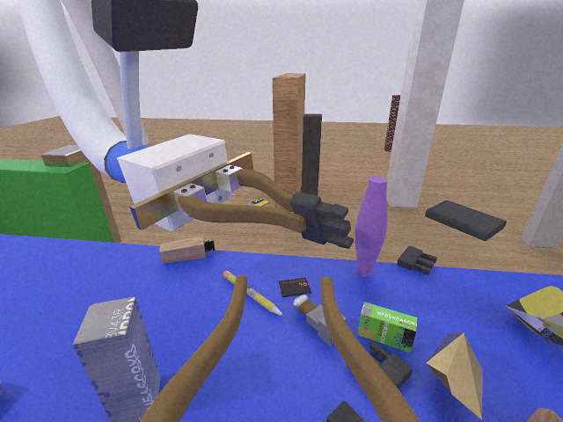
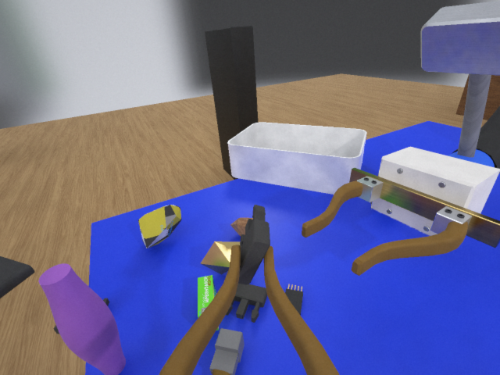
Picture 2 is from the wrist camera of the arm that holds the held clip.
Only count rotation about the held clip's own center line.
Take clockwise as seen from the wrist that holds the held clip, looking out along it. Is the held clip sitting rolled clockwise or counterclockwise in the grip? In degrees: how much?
18° clockwise

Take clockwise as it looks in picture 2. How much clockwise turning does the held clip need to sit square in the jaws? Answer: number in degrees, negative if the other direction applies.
-18

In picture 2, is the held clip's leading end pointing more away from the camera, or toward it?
Away

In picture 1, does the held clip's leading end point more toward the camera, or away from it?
Toward
